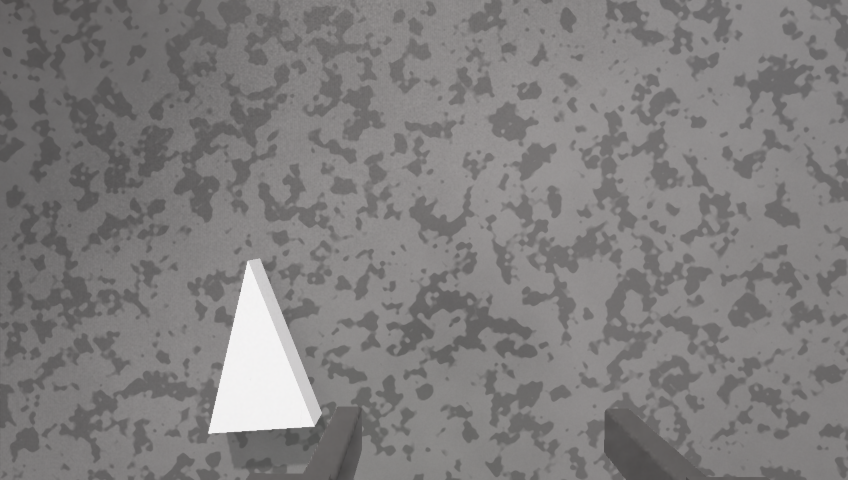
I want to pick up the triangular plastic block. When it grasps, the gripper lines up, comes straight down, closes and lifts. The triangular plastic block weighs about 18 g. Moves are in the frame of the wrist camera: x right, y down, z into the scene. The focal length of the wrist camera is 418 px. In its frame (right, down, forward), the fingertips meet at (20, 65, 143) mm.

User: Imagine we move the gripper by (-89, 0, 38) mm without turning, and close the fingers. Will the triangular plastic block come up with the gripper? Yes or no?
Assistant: Yes

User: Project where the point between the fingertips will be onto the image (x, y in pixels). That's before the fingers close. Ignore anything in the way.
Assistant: (266, 389)

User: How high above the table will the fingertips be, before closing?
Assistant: 6 mm
